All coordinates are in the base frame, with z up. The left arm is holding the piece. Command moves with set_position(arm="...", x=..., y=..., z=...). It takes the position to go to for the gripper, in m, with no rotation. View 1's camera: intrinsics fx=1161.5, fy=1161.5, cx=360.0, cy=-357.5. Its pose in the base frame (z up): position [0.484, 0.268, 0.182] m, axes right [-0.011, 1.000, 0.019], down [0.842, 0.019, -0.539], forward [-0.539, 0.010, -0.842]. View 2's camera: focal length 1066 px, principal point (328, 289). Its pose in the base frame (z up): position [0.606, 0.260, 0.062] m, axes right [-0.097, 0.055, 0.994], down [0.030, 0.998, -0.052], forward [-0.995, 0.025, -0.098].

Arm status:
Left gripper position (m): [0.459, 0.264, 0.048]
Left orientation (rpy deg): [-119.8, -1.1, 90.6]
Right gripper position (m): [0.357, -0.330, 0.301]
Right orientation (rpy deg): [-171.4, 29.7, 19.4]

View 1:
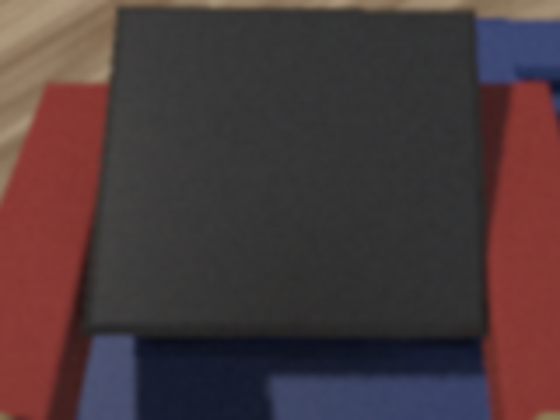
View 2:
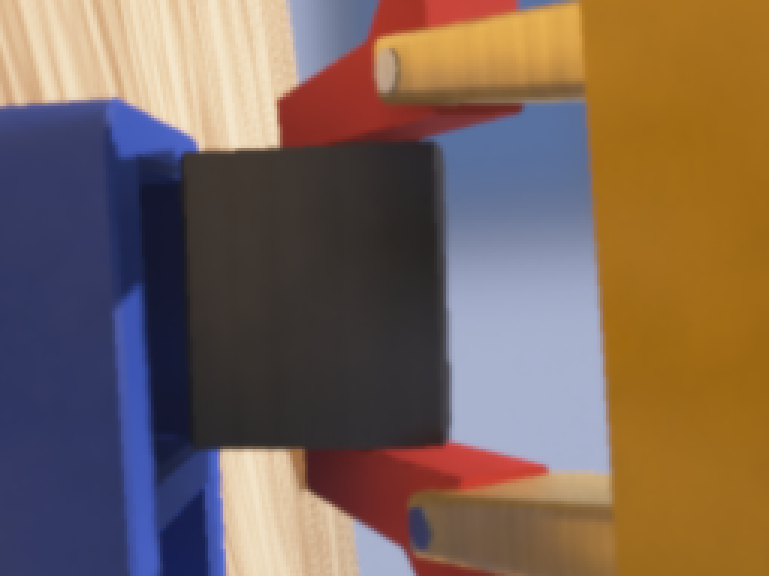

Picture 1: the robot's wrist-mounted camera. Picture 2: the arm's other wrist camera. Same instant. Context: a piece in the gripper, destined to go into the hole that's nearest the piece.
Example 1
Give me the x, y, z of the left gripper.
[0.459, 0.264, 0.048]
